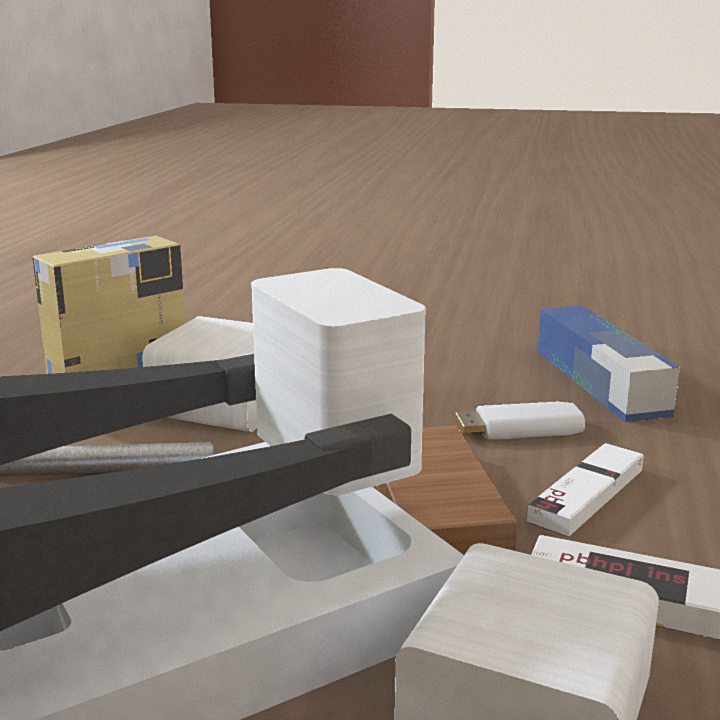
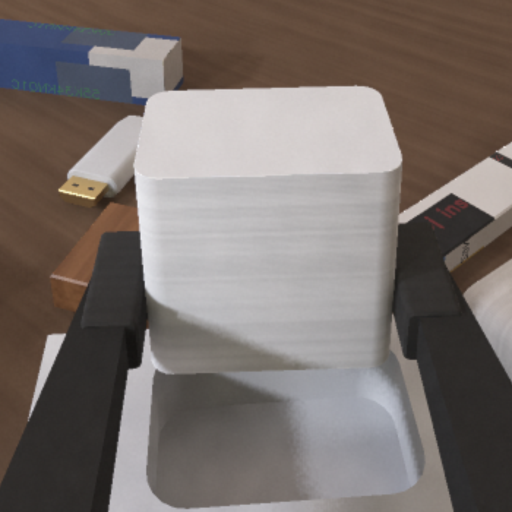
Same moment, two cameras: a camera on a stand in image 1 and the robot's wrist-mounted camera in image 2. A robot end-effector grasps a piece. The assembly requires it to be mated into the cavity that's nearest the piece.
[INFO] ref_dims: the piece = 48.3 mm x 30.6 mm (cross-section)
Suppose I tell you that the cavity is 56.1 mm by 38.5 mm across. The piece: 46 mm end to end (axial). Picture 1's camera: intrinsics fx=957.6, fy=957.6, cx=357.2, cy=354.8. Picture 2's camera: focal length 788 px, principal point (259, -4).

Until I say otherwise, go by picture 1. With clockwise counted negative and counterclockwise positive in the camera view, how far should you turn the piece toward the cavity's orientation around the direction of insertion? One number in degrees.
+2.1°

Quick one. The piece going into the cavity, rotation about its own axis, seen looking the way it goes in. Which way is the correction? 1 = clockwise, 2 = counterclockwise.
2

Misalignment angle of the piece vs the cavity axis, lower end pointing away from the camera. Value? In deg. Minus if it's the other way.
0.0

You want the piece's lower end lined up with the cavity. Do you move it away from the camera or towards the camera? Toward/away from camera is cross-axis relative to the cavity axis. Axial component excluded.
Towards
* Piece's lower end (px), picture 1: (336, 450)
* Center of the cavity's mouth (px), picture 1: (311, 520)
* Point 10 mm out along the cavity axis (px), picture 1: (311, 489)
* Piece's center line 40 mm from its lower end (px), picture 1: (335, 316)
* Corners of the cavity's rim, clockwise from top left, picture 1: (209, 497), (321, 466), (423, 546), (299, 589)
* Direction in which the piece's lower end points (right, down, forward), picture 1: [0.00, 0.94, 0.35]
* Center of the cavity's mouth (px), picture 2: (281, 413)
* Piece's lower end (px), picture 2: (268, 312)
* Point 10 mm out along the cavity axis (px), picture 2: (281, 379)
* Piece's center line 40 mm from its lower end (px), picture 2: (266, 155)
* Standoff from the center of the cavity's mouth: 19.1 mm
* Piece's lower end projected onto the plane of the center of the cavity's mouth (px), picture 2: (269, 377)
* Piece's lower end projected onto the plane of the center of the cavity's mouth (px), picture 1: (336, 509)
